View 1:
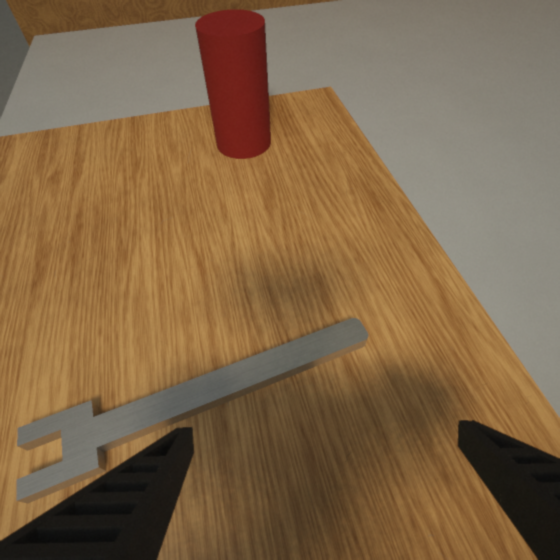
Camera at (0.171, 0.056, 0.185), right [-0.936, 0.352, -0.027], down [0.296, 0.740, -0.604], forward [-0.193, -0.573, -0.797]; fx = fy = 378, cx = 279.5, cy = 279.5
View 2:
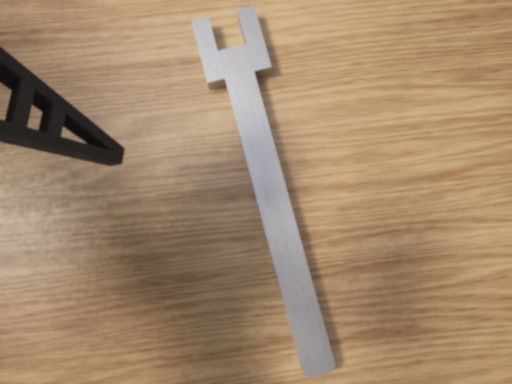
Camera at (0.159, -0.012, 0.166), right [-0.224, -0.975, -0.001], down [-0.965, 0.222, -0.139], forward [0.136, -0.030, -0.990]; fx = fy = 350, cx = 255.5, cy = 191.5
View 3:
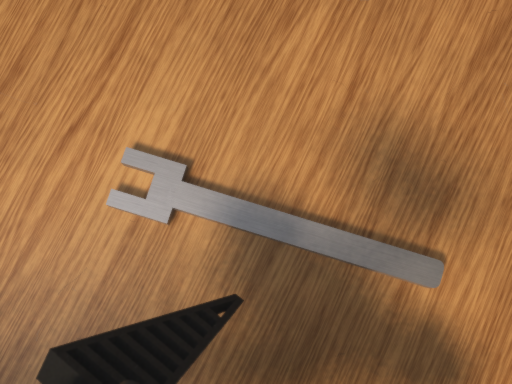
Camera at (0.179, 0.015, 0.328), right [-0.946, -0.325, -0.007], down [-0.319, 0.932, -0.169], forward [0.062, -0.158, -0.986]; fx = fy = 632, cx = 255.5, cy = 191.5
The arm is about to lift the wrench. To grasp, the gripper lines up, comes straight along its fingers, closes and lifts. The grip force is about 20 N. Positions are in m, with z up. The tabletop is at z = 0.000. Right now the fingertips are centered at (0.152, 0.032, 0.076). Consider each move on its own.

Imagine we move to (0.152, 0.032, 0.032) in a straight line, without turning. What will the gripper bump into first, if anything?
Nothing

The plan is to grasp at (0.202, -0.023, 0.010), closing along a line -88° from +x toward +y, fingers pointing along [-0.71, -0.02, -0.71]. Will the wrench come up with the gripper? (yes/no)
yes

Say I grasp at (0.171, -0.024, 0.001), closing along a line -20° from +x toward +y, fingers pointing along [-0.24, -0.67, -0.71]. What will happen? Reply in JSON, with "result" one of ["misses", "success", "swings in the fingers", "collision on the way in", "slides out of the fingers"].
{"result": "collision on the way in"}

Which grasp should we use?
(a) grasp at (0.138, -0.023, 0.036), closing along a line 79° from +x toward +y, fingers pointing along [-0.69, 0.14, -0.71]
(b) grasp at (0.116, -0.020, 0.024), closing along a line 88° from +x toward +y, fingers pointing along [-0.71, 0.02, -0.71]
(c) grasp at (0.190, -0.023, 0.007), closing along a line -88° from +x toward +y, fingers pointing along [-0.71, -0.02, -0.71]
(c)

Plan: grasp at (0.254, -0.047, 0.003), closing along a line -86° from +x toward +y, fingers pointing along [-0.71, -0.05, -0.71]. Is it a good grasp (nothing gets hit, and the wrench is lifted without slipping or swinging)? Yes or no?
No

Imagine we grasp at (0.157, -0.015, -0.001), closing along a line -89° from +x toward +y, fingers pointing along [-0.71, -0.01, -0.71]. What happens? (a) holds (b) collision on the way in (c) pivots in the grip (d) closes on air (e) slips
b
